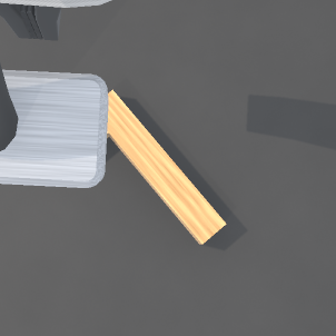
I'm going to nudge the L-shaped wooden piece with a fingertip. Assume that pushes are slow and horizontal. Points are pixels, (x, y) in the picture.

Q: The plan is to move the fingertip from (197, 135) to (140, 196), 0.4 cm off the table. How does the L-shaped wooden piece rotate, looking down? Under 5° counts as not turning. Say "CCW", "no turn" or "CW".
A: CW
